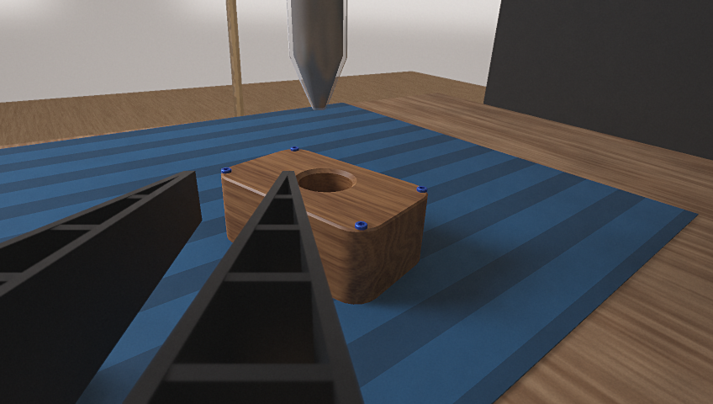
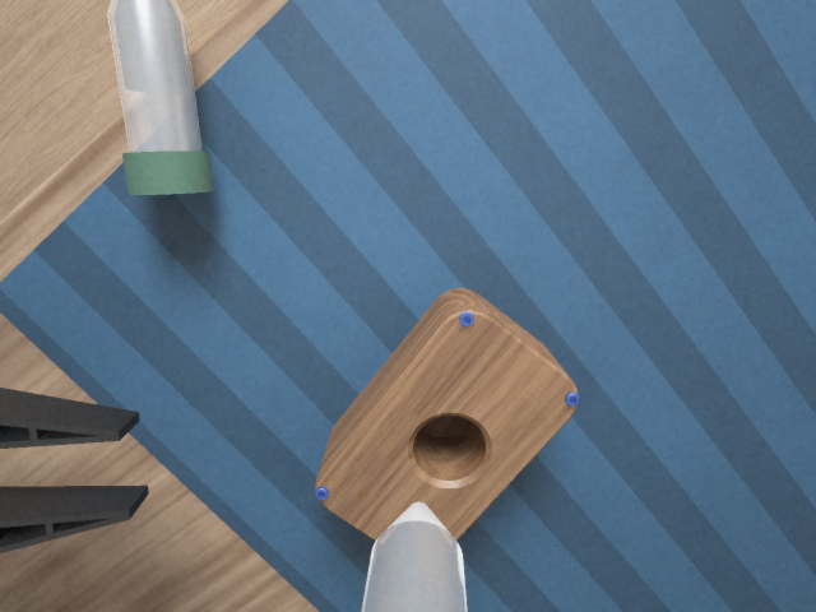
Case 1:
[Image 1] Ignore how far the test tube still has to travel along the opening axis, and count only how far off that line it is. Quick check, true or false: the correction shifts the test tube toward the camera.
False
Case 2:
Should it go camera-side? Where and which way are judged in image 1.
No.
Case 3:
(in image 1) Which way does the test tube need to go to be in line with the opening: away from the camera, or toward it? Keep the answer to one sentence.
It needs to go away from the camera.
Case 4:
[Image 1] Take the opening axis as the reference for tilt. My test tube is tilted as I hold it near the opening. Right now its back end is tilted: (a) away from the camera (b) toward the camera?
b
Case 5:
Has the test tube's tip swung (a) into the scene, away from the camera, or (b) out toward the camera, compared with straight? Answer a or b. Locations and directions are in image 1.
a
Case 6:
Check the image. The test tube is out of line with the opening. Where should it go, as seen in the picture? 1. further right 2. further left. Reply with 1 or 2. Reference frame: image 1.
1
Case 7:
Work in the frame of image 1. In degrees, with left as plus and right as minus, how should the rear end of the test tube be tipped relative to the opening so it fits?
-2°
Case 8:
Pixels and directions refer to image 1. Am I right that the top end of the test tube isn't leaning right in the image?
Yes
